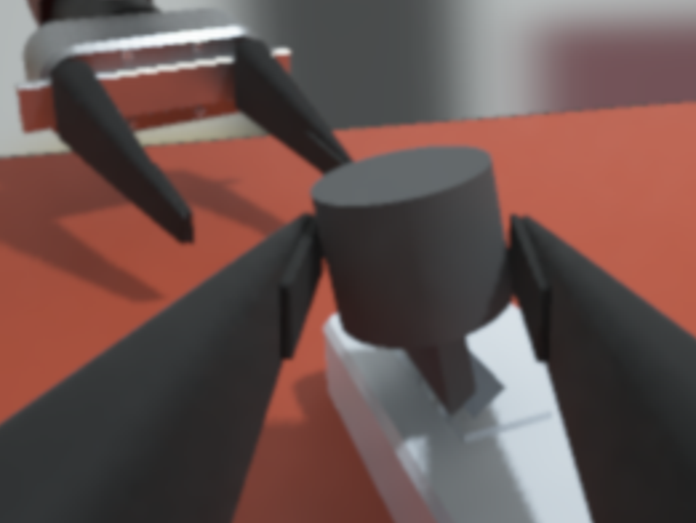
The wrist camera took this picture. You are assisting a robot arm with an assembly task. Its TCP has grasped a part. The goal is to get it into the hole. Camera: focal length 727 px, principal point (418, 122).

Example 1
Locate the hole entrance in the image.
(459, 367)

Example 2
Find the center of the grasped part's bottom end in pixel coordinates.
(440, 374)

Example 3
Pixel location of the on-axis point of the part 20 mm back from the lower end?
(423, 289)

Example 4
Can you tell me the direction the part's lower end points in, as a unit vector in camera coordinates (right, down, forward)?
[0.18, 0.96, 0.20]

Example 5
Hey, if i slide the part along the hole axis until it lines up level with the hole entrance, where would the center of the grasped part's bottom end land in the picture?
(441, 382)

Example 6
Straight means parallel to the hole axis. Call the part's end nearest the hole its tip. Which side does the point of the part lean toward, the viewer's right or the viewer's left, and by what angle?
The viewer's right, 8°

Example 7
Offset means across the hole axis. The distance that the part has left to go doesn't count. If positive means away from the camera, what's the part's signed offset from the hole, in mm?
-6.1 mm

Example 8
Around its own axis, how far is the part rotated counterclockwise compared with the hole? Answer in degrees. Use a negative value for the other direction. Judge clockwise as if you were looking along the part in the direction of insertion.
-2
